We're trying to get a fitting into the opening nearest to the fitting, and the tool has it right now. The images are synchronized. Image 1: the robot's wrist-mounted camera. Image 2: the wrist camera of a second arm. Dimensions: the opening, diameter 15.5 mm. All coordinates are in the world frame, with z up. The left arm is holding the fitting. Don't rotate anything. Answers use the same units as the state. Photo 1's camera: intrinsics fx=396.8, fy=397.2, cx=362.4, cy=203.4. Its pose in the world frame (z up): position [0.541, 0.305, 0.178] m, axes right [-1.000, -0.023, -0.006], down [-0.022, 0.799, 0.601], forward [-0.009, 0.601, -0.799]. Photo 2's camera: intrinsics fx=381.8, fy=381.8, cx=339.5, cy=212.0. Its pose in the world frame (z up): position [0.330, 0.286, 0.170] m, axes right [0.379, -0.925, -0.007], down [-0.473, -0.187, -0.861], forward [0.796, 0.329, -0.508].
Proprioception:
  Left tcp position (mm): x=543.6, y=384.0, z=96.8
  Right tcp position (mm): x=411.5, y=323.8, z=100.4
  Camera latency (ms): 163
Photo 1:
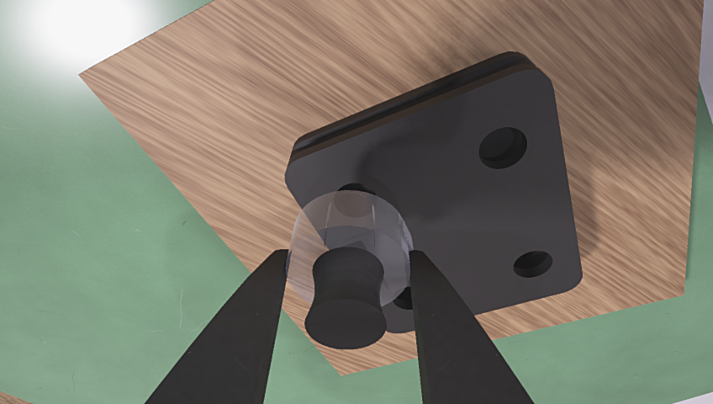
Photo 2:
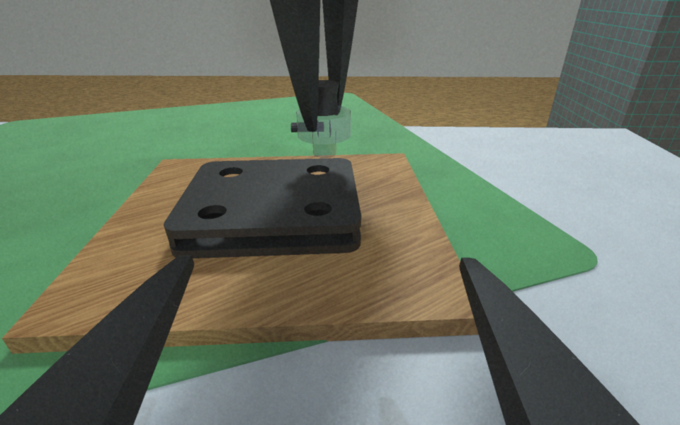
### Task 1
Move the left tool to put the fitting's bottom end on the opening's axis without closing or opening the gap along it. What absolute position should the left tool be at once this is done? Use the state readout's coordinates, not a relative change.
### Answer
x=542.4, y=388.7, z=96.8
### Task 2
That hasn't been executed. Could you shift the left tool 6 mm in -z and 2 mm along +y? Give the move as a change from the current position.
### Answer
x=0.0, y=2.0, z=-6.0
